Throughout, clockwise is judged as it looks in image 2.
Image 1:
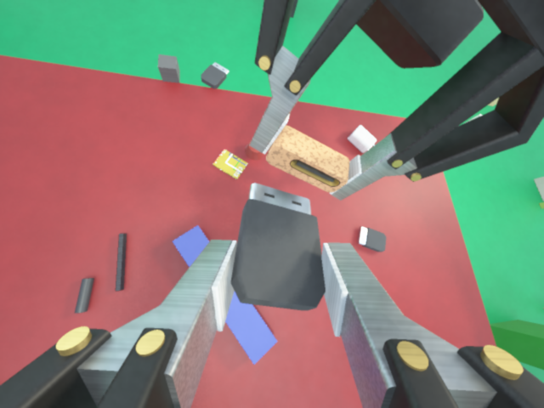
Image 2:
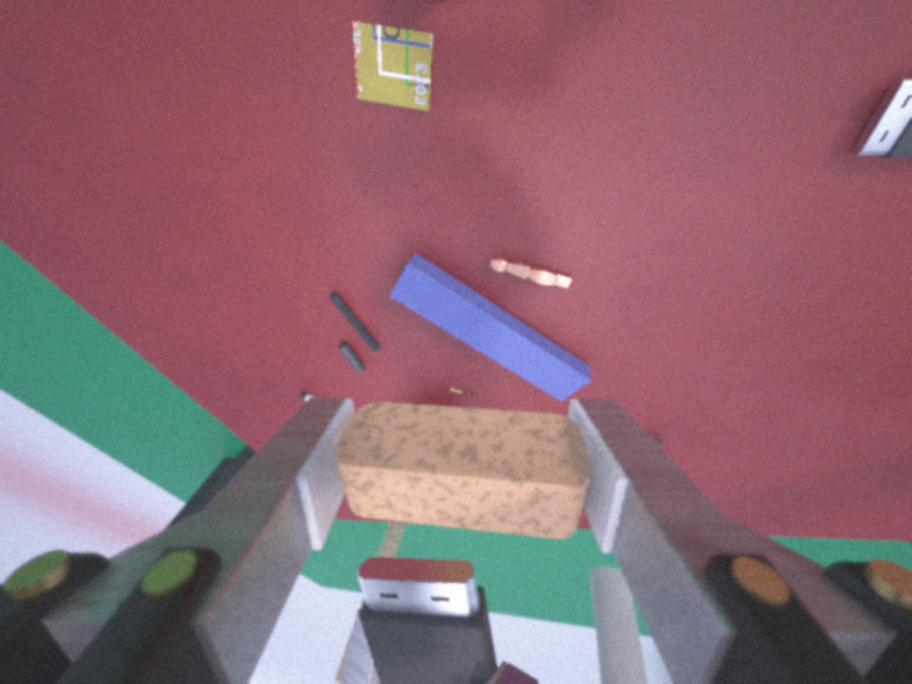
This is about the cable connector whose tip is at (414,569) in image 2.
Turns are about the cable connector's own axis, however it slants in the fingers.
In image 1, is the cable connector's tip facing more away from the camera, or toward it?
Away

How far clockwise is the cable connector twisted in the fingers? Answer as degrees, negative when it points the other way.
-23

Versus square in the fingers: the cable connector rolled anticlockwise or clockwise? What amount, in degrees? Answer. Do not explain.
Anticlockwise, 23 degrees
